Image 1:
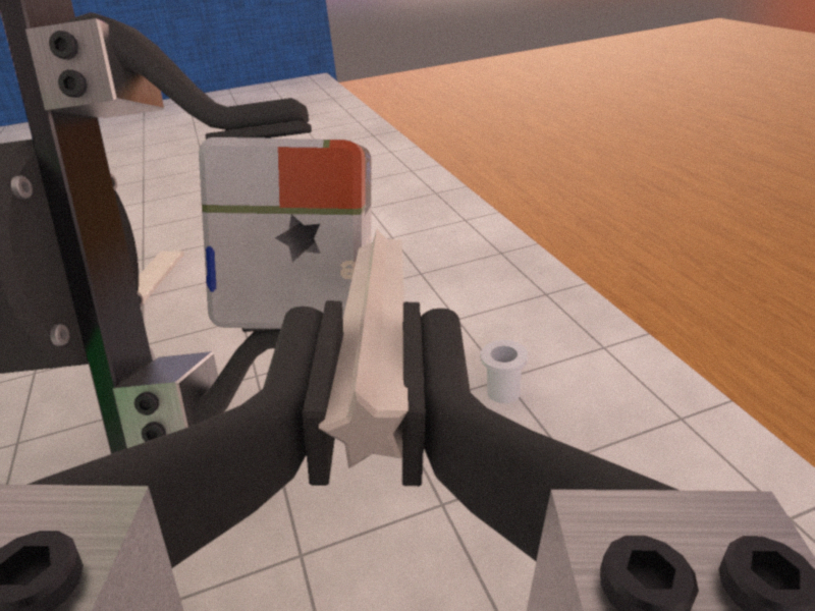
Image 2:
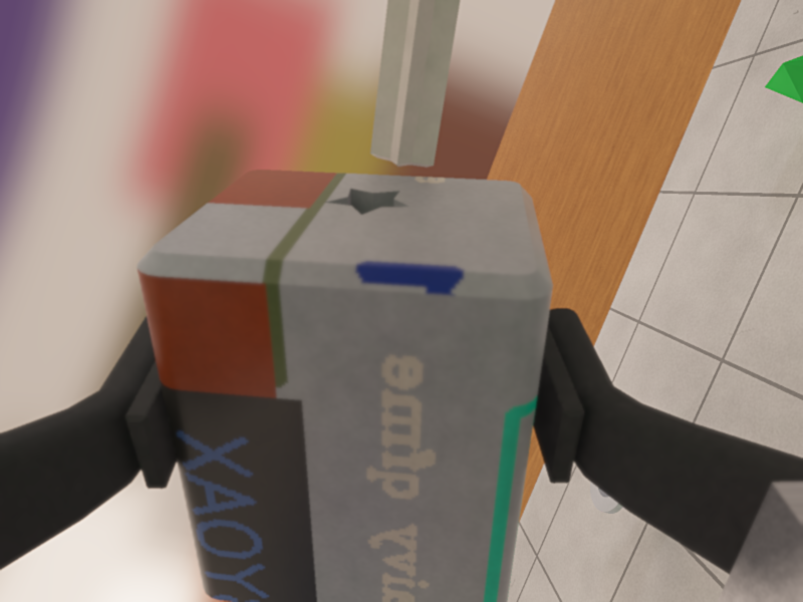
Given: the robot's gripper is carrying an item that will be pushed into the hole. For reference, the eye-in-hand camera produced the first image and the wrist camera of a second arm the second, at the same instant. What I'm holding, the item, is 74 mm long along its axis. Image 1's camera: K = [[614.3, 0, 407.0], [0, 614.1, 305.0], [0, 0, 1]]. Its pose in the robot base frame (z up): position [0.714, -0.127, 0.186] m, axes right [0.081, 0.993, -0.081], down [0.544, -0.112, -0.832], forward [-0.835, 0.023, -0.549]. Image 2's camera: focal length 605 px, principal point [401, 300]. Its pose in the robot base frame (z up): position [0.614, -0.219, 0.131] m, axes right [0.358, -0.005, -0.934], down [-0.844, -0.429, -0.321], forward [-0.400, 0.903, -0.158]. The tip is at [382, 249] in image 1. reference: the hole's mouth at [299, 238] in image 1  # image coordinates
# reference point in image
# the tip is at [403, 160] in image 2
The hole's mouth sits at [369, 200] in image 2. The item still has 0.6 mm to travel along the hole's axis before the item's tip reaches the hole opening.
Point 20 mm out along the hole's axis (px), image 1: [282, 251]
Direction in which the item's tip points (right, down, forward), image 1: [-0.02, -0.34, 0.94]
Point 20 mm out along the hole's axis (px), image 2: [367, 23]
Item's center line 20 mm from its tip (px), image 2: [423, 13]
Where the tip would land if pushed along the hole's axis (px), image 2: [403, 164]
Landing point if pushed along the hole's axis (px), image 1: [382, 249]
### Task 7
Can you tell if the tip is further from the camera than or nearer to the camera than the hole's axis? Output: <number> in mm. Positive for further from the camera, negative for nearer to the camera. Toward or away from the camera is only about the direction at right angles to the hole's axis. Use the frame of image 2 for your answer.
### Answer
+17.3
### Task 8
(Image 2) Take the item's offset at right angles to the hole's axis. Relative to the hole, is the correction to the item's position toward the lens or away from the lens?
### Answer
Toward the lens
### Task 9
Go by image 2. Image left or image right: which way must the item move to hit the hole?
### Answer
Image left
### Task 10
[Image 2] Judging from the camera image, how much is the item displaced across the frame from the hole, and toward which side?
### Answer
4.6 mm toward the right
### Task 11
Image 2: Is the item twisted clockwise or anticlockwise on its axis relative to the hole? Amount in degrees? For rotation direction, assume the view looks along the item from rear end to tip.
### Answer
Clockwise, 5°
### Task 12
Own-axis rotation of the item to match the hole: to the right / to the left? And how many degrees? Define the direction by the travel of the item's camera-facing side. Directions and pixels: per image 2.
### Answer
Right, 5°
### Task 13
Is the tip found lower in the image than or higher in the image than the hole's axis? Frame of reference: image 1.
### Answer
Lower
